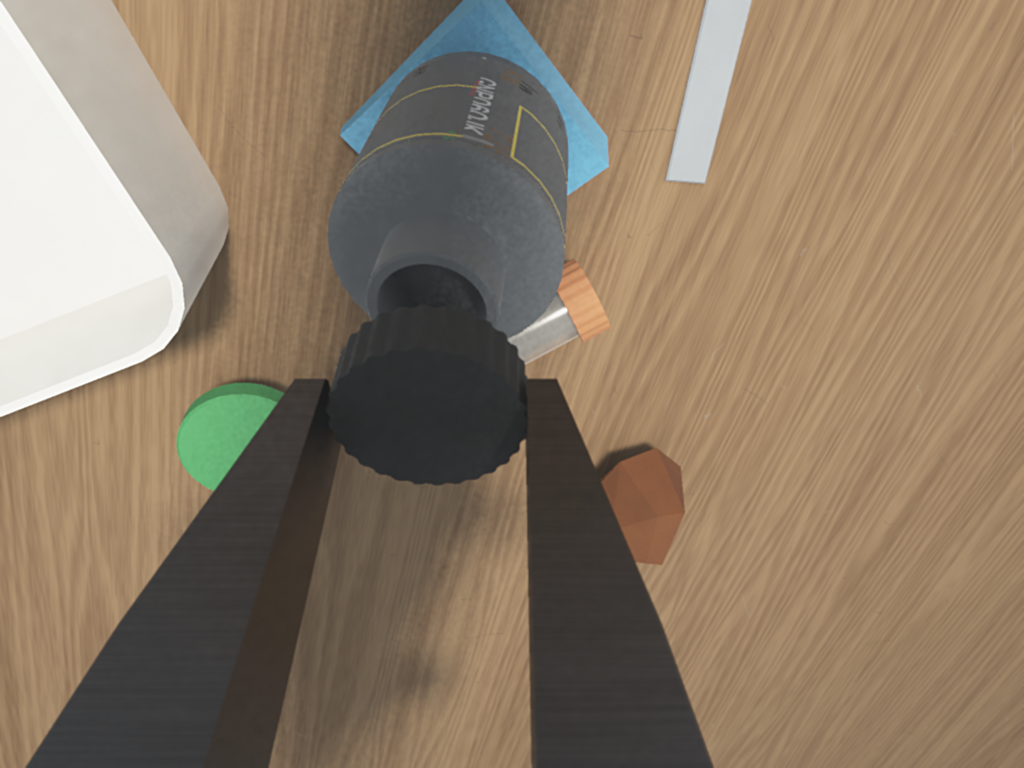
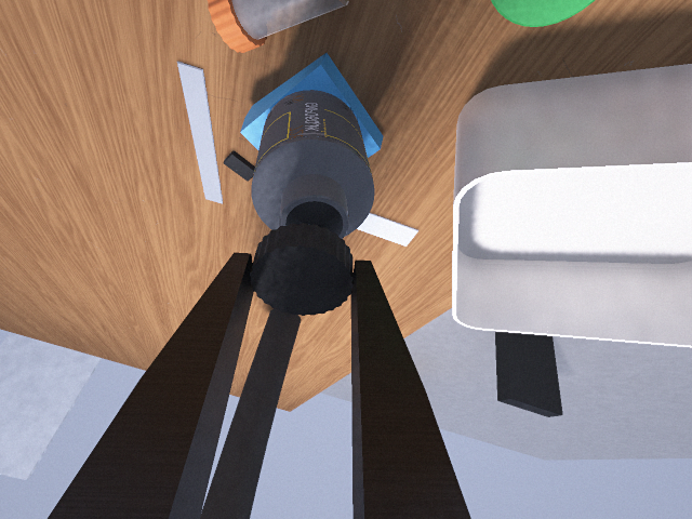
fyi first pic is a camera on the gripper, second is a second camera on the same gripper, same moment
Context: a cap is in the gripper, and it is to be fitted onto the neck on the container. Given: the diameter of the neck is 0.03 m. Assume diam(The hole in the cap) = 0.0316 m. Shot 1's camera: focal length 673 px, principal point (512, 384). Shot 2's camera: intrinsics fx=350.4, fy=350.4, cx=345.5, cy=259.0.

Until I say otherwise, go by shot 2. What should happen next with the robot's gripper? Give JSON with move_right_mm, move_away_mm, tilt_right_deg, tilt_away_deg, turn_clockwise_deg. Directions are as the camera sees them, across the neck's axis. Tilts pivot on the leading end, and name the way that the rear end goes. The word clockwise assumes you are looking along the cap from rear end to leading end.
{"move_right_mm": 4.1, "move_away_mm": -0.1, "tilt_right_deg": 4, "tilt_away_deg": 0, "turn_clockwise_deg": 0}
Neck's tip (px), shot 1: (431, 310)
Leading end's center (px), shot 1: (433, 379)
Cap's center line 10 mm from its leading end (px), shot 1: (429, 416)
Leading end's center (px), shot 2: (304, 261)
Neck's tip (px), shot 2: (314, 225)
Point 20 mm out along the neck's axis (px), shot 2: (315, 257)
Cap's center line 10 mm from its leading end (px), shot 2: (302, 280)
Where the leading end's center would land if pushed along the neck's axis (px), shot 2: (305, 225)
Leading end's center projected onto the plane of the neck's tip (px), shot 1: (449, 311)

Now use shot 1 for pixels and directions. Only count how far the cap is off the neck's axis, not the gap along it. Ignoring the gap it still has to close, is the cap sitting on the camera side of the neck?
Yes

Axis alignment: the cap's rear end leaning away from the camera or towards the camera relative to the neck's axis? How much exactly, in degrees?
1° towards
